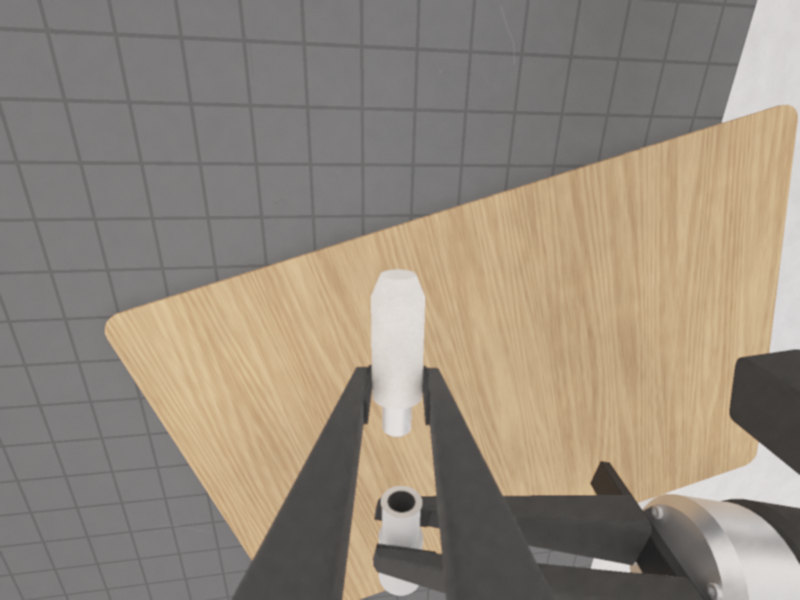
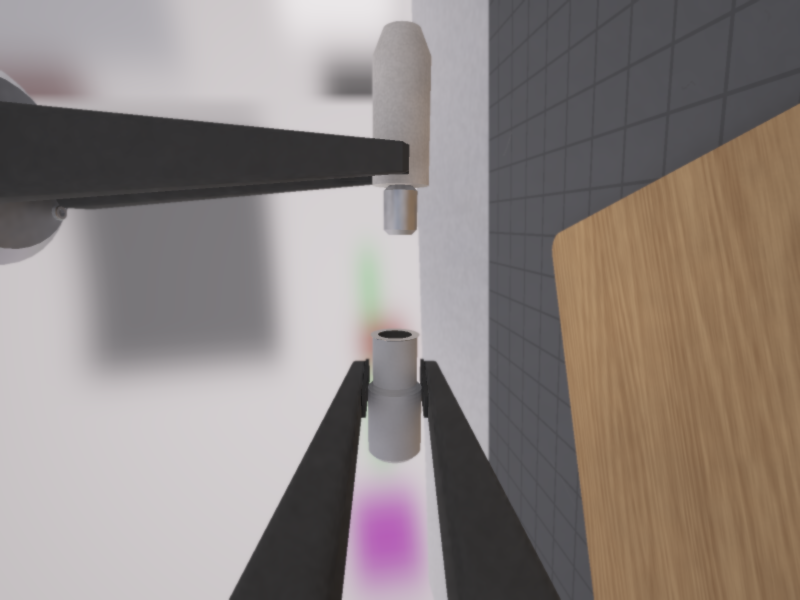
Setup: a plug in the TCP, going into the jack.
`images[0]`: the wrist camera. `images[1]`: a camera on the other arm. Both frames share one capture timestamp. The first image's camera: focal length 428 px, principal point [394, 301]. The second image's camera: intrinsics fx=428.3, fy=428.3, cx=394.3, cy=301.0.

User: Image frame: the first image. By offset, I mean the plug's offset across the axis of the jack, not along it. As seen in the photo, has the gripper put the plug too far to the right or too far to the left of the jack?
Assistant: It has put it too far to the left.
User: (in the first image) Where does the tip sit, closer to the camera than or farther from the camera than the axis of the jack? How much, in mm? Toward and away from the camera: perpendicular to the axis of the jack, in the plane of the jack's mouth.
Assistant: 1.3 mm farther
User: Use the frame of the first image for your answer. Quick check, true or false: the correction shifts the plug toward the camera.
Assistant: True
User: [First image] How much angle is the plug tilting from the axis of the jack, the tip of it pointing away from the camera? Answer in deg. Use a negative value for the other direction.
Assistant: 0
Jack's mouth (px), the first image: [401, 501]
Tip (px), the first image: [396, 430]
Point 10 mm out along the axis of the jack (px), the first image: [401, 479]
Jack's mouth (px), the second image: [395, 334]
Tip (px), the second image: [400, 234]
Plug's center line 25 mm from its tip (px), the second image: [401, 145]
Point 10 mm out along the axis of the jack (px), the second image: [395, 301]
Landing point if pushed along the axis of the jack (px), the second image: [399, 332]
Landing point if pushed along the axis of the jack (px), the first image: [396, 498]
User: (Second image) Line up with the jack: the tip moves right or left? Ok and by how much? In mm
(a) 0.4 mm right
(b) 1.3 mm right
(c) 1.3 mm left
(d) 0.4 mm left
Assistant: c
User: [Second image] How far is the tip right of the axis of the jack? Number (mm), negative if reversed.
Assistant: 1.3
